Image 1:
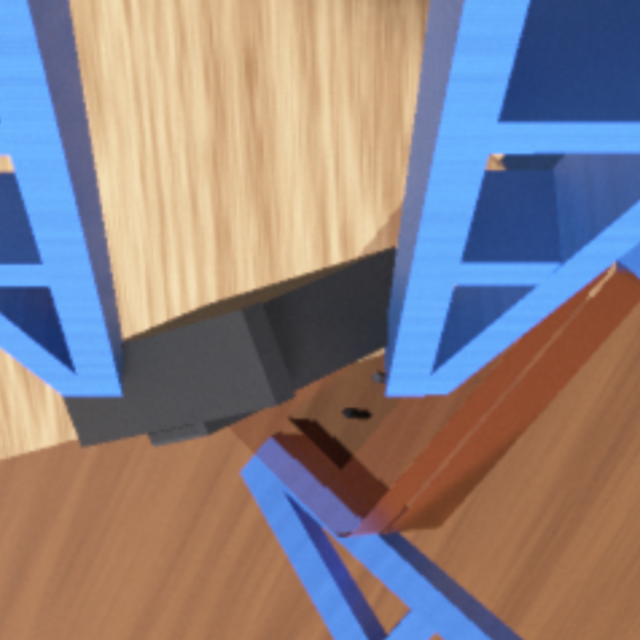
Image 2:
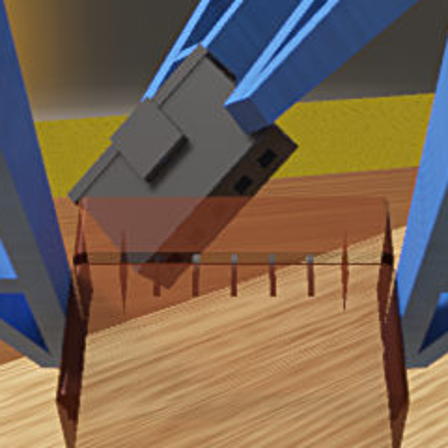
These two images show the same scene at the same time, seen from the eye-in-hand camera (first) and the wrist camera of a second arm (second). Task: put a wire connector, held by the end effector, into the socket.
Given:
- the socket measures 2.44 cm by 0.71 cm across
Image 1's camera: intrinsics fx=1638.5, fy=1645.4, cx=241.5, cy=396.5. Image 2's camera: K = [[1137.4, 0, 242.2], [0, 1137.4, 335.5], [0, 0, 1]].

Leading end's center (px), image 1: (311, 313)
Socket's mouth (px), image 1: (401, 339)
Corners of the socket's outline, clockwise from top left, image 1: (463, 204), (523, 256), (340, 471), (286, 417)
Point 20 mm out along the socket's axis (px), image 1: (313, 319)
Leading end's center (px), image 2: (219, 210)
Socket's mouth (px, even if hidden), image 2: (234, 246)
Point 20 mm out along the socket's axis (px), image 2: (235, 125)
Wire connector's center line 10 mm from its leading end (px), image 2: (177, 164)
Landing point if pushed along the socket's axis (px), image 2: (218, 271)
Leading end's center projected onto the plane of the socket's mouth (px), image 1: (353, 323)
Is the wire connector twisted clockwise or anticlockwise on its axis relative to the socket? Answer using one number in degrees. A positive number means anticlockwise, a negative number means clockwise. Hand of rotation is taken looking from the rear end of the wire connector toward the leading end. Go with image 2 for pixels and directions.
-36
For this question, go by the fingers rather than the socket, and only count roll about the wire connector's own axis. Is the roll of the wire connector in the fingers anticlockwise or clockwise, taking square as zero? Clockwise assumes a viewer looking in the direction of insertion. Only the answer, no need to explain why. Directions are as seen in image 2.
Anticlockwise
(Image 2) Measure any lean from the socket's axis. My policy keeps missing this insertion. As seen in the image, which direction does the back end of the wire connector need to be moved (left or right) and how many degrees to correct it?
Right, 32 degrees
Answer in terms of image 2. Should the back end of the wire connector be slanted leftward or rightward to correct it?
It should be slanted rightward.
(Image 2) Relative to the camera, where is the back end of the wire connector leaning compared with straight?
Away from the camera
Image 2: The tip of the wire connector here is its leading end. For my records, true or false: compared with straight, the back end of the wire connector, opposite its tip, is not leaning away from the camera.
False
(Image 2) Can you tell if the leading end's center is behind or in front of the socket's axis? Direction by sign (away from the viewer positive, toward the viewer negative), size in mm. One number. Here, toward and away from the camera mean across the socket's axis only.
4.3
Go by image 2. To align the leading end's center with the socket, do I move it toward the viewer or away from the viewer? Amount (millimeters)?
4.3 mm toward
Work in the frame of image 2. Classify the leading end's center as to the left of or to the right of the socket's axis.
Left
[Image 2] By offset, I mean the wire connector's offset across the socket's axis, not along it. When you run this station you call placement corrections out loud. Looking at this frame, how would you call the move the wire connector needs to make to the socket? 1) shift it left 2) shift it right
2
